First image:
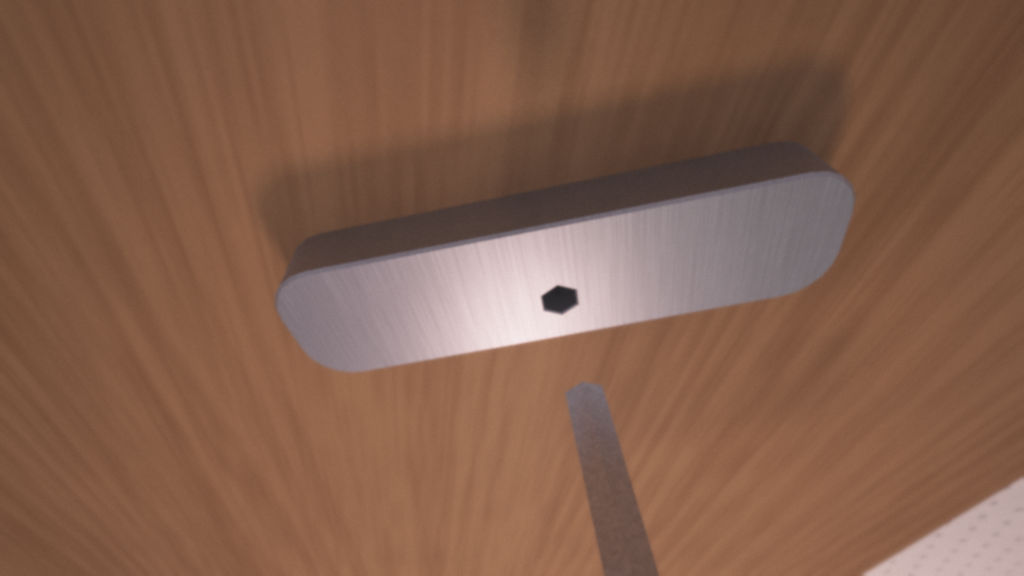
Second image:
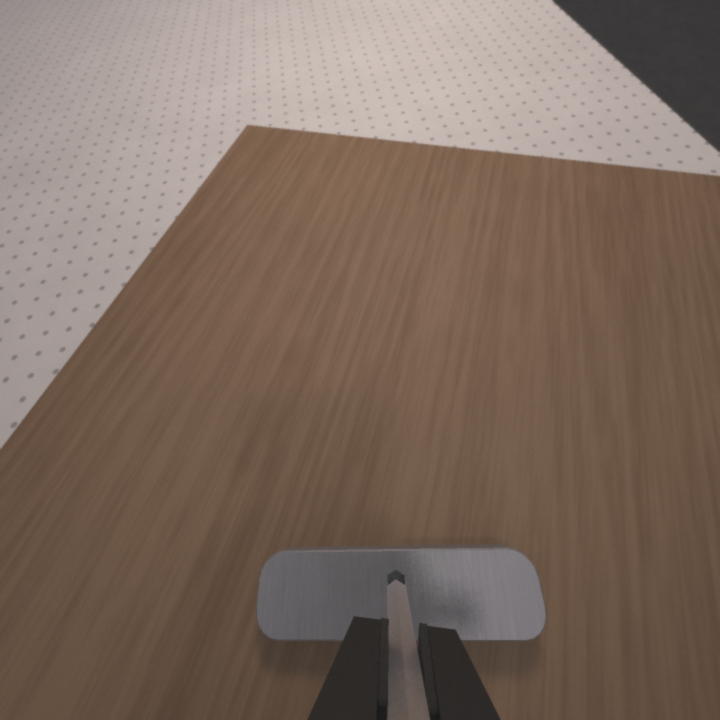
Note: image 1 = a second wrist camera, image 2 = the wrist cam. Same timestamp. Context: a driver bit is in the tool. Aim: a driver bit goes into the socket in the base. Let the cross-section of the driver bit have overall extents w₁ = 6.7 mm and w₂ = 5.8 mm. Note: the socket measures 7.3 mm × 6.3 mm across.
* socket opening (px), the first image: [559, 300]
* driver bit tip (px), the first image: [584, 394]
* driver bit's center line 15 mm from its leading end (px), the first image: [606, 481]
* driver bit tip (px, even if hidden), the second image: [396, 591]
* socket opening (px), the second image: [396, 581]
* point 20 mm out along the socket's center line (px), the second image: [398, 596]
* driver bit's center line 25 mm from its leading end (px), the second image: [400, 628]
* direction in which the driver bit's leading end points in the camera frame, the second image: [0.08, 0.36, 0.93]
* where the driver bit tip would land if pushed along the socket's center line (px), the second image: [394, 577]
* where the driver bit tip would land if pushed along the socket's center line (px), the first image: [563, 304]

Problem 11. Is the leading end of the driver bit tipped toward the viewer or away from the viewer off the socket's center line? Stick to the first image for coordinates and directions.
away

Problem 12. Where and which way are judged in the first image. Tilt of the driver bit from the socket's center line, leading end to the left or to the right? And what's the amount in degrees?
1.1 degrees left

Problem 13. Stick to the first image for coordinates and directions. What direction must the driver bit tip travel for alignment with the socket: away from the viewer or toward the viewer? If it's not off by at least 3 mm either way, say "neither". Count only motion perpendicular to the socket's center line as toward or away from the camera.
neither

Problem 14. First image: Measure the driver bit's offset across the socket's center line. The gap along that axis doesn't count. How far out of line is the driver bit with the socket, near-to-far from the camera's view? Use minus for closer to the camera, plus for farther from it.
+1 mm

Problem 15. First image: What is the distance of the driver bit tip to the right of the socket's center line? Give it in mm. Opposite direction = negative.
1

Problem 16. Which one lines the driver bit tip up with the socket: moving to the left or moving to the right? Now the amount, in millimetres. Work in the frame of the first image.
1 mm left

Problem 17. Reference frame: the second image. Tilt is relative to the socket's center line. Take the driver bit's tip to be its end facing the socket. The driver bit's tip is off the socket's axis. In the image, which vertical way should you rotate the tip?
Down

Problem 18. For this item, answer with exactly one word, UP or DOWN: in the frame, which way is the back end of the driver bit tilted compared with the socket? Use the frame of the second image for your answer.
DOWN
